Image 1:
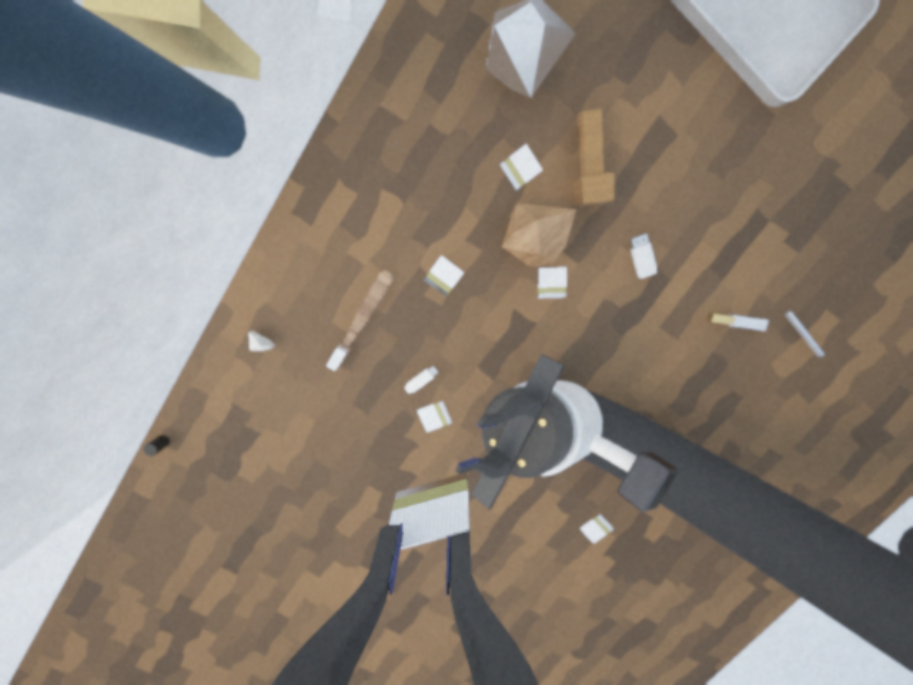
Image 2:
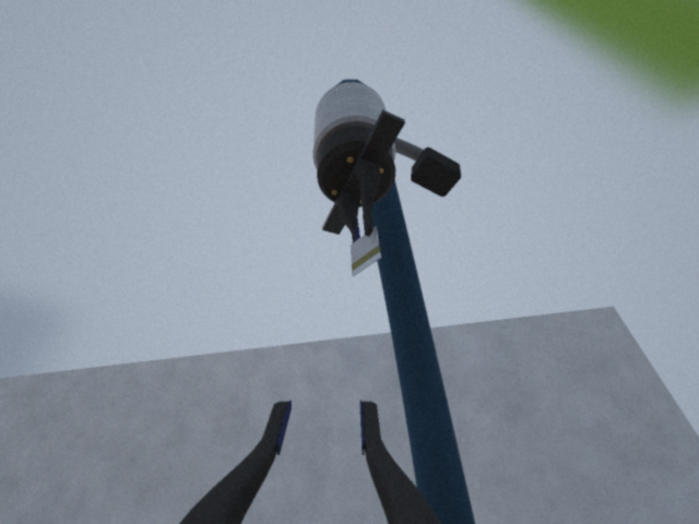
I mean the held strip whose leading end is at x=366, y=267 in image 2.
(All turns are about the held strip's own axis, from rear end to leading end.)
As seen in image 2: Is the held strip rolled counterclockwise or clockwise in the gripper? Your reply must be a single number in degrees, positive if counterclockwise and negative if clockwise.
-18
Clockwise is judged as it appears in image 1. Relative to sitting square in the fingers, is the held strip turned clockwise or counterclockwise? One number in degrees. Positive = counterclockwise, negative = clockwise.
18
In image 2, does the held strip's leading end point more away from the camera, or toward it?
Toward
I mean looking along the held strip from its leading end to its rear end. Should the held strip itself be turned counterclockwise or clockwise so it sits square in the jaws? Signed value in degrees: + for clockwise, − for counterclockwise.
-18
